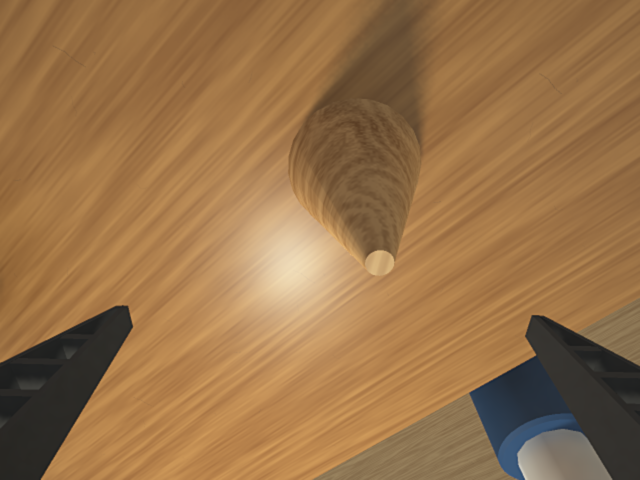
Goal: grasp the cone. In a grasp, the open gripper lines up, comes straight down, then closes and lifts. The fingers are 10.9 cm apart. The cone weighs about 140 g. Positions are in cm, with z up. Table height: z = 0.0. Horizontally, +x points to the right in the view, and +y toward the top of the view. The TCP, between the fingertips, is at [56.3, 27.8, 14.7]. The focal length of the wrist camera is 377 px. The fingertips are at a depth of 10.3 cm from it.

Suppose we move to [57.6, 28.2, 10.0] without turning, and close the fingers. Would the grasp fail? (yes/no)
no

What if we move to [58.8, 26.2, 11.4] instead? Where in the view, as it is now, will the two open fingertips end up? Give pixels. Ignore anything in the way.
[250, 298] and [542, 305]

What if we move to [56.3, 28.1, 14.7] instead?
[128, 308] and [530, 318]
